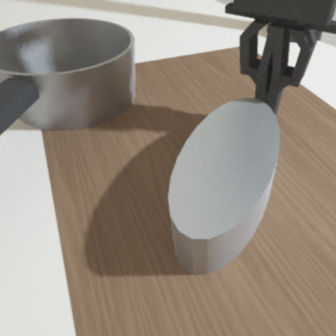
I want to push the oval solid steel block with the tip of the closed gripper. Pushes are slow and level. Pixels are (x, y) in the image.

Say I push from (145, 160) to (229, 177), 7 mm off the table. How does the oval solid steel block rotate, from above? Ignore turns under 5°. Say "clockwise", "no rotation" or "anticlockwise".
clockwise
